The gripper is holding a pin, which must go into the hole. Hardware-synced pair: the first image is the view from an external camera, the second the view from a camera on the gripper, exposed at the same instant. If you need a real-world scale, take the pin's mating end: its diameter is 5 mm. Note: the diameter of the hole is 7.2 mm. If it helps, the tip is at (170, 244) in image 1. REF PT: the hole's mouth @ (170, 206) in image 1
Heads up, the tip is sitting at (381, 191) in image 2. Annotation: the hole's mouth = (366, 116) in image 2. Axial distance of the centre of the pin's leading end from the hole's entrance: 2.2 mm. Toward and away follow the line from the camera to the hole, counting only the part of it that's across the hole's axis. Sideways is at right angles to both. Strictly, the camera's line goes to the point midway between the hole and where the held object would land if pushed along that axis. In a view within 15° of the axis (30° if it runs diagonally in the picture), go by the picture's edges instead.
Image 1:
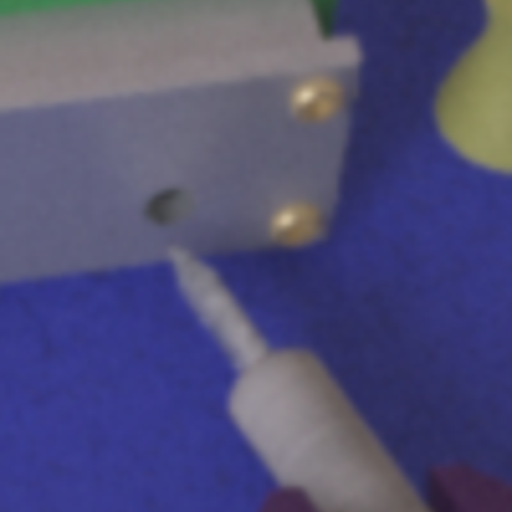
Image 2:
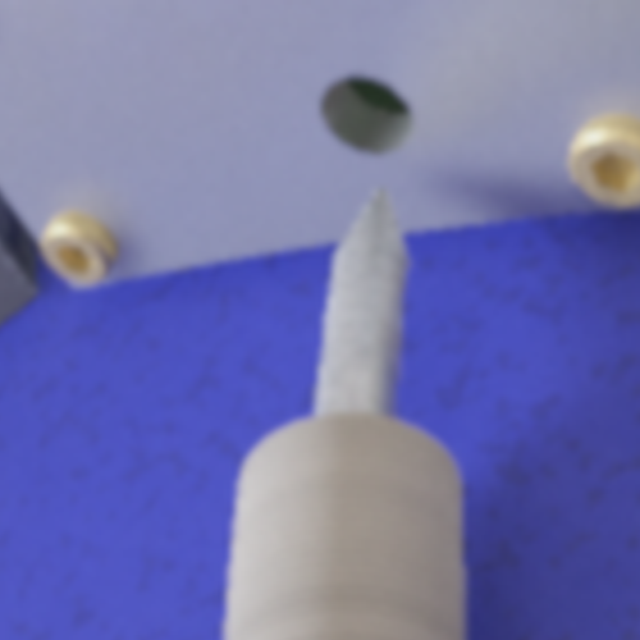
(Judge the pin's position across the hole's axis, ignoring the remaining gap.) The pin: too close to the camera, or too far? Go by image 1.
Too far
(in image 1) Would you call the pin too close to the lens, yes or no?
No
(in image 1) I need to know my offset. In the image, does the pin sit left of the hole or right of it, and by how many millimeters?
Left of it, 1.4 mm
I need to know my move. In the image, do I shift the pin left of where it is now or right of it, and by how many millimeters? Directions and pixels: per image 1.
Right of it, 1.4 mm
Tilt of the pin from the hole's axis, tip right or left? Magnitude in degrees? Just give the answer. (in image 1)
Left, 17°
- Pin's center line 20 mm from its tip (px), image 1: (246, 348)
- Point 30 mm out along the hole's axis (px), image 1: (222, 382)
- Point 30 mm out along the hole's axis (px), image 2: (191, 480)
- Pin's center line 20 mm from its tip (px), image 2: (357, 401)
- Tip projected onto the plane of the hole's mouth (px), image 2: (392, 170)
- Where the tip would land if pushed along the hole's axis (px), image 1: (166, 232)
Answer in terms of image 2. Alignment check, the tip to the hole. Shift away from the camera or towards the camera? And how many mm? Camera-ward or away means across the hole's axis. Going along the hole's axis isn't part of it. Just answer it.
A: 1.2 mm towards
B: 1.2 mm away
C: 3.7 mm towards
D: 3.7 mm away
C
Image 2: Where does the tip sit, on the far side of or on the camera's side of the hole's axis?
Far side
